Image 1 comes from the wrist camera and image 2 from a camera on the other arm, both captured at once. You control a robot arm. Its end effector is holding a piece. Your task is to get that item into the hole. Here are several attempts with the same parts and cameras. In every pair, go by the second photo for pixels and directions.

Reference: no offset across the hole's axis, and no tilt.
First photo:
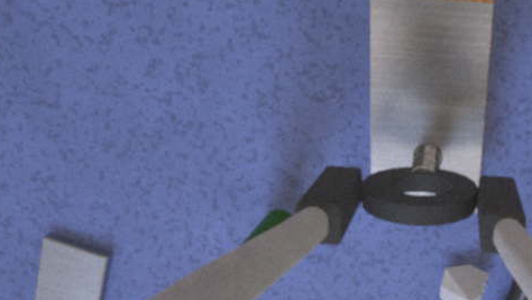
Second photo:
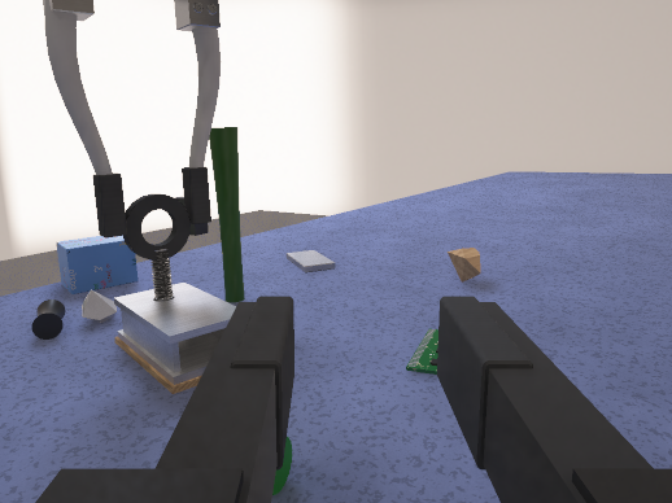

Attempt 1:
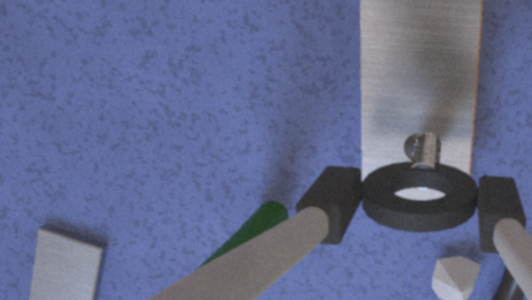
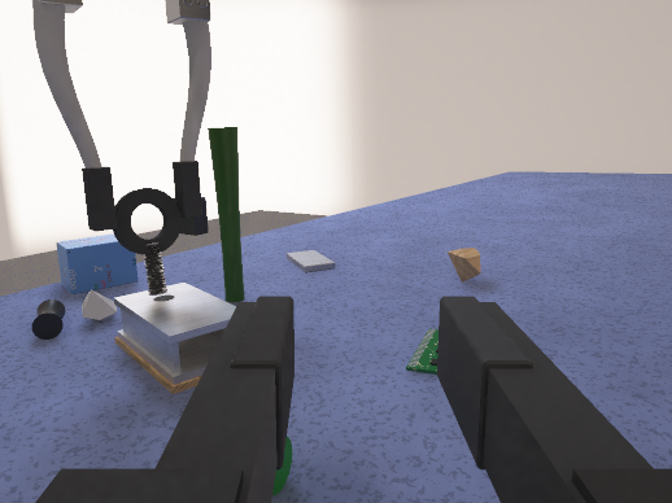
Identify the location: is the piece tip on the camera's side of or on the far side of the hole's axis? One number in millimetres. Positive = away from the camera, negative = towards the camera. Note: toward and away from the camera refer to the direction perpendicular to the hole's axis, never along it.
-3.8
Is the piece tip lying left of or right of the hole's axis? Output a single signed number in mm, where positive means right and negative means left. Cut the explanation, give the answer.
-2.7
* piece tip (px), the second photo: (158, 293)
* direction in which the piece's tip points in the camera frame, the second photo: [0.12, 0.99, 0.06]

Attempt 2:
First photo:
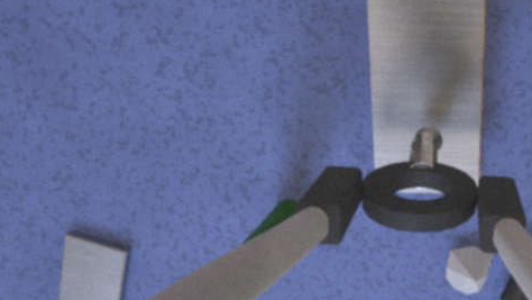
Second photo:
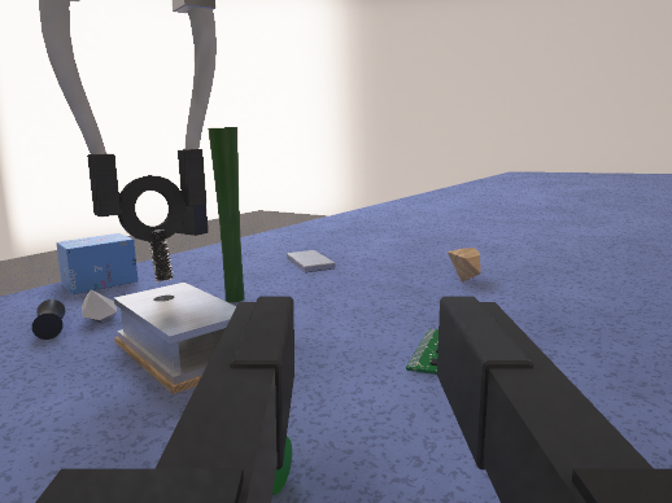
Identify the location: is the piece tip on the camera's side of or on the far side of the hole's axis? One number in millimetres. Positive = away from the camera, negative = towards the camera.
-1.1
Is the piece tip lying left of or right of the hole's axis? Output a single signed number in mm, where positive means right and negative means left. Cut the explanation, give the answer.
1.2
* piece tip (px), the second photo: (164, 279)
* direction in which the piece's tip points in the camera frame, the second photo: [0.14, 0.99, 0.08]
